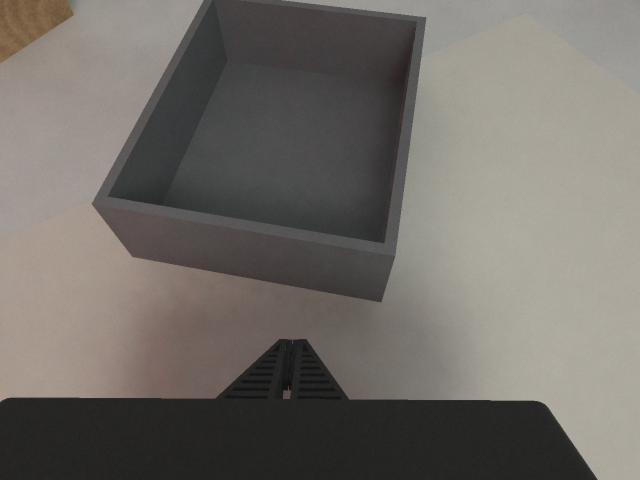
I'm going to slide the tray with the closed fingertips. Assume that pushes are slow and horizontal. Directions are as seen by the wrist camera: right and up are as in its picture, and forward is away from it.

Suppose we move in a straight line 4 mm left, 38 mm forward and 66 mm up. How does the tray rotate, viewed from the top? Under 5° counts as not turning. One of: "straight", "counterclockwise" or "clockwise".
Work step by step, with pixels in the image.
The push goes from [293, 343] to [289, 171].
In the image, it goes mostly up.
The center of mass is at [287, 140].
The push's line passes through the center of mass.
Pushing up, through the center of mass, slides it with almost no turn.
Answer: straight
